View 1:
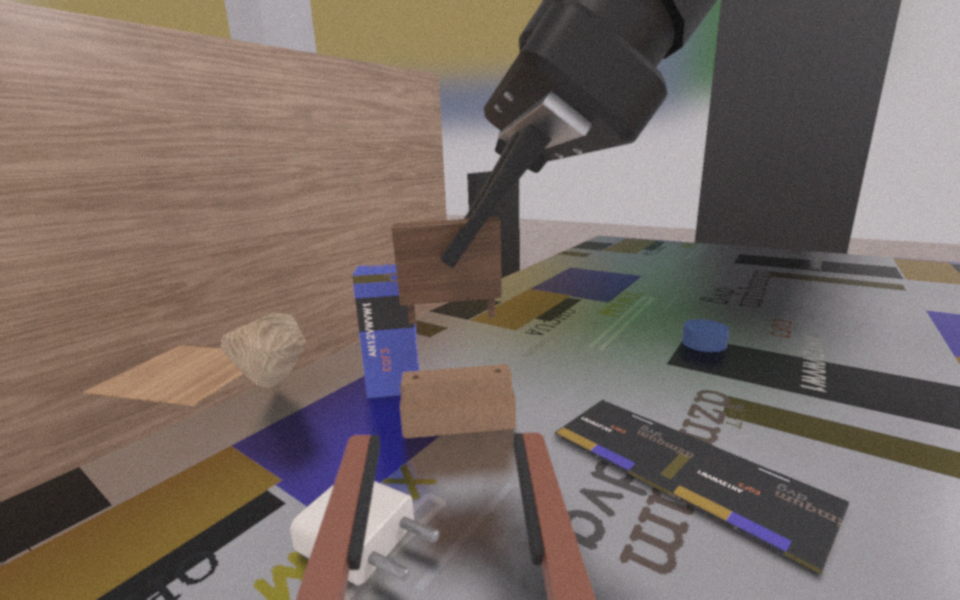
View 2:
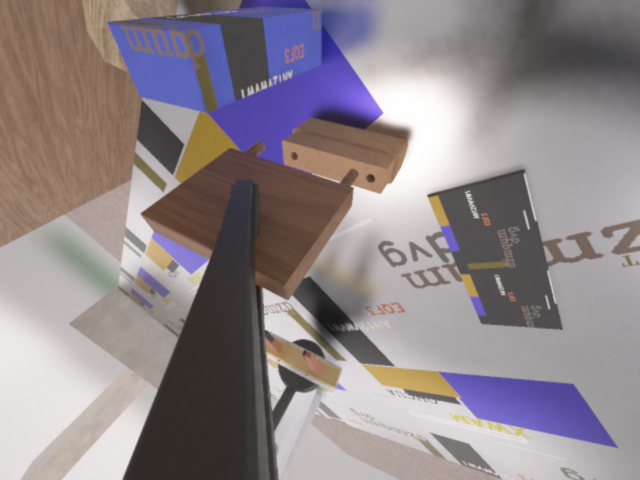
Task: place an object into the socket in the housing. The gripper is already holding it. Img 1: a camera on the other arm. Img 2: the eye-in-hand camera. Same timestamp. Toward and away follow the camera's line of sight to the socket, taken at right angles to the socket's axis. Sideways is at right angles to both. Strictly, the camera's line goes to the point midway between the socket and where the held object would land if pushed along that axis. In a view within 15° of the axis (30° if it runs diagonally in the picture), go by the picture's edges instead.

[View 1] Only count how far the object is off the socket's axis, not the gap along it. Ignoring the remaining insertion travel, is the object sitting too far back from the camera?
Yes.
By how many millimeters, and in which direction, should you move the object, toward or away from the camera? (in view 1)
17.3 mm toward the camera
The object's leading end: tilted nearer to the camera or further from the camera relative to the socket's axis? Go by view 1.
further
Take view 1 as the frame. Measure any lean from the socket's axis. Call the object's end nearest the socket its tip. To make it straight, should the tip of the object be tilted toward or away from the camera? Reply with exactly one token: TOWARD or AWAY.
TOWARD
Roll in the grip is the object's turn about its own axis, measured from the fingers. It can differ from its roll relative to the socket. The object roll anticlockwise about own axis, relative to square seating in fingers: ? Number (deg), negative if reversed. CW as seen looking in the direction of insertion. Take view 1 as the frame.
0
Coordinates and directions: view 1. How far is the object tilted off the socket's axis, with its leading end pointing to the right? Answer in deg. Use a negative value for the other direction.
0
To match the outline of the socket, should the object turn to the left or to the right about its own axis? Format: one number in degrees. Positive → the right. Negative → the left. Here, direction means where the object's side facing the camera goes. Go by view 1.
0
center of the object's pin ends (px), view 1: (452, 319)
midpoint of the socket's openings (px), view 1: (456, 373)
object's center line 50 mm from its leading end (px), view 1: (447, 237)
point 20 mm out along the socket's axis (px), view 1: (454, 341)
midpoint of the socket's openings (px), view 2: (330, 166)
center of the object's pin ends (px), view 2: (305, 157)
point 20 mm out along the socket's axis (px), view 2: (312, 184)
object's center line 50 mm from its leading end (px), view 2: (226, 235)
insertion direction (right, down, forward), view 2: [0.47, -0.62, 0.62]
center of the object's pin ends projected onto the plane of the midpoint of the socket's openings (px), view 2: (331, 135)
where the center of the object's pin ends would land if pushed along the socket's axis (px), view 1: (454, 360)
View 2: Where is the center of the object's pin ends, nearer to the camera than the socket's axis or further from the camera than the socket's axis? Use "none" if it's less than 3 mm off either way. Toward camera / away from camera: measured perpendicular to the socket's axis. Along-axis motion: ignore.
nearer
